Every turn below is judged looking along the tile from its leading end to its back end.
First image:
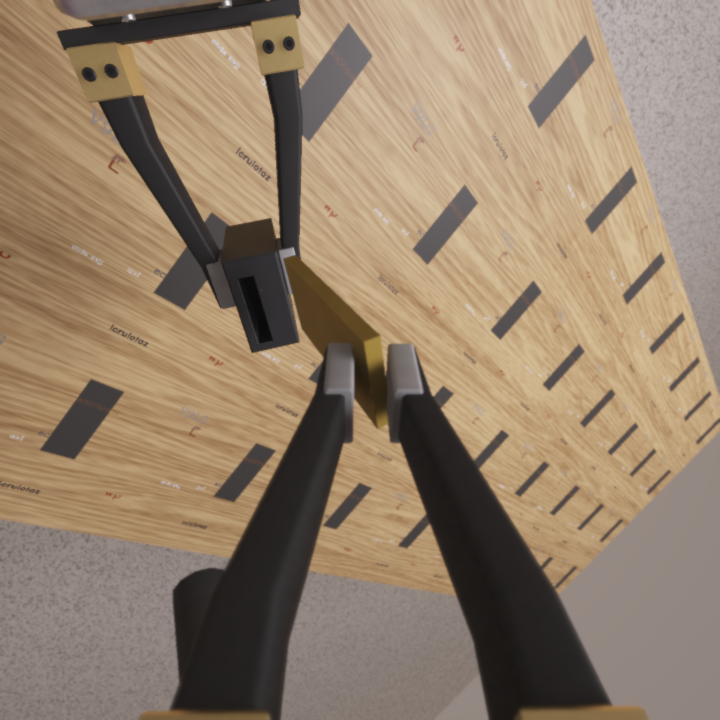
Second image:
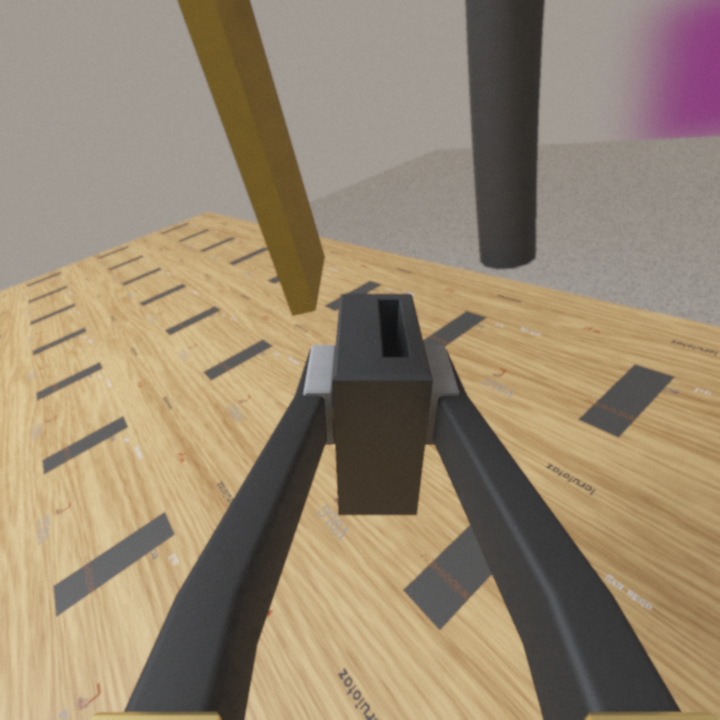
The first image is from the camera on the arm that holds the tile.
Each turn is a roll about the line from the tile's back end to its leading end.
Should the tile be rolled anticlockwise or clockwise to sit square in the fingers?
anticlockwise
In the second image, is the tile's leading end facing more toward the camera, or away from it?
away
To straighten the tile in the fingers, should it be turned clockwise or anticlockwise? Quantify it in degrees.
anticlockwise, 10°
